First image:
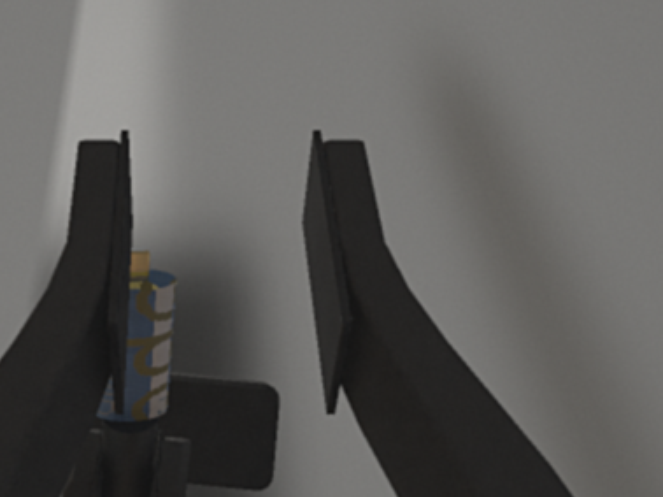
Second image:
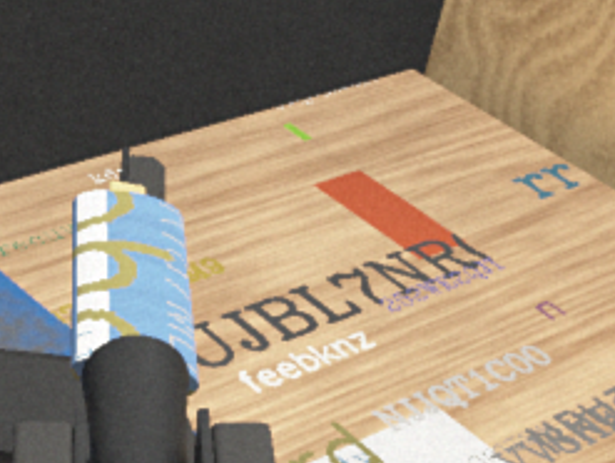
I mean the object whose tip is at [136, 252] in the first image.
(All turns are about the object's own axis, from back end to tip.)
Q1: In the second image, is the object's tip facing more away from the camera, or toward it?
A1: Away
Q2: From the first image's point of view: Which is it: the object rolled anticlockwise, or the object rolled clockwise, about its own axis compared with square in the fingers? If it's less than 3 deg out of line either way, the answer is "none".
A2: Anticlockwise
